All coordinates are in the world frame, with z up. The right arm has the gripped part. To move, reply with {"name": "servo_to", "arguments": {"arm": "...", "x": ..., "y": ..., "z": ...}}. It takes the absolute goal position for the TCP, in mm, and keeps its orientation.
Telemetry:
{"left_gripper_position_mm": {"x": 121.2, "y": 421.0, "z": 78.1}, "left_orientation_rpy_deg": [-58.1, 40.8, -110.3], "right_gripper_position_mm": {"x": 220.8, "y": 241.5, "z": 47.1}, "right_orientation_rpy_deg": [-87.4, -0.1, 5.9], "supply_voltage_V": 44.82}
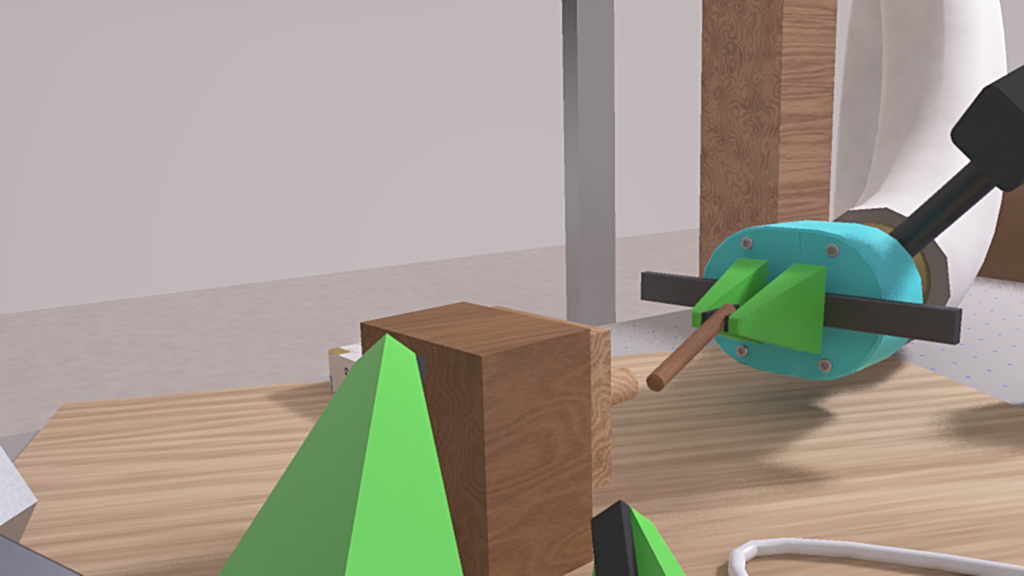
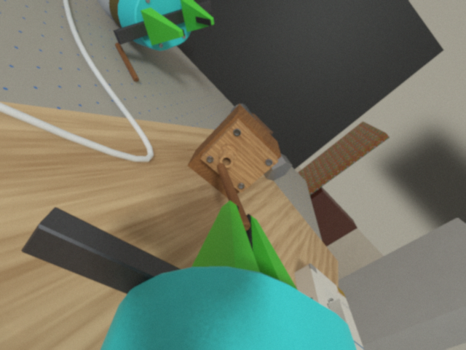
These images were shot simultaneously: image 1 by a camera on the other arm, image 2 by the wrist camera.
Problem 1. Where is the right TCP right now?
{"x": 220.8, "y": 241.5, "z": 47.1}
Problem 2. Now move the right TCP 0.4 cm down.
{"name": "servo_to", "arguments": {"arm": "right", "x": 220.8, "y": 241.5, "z": 43.1}}
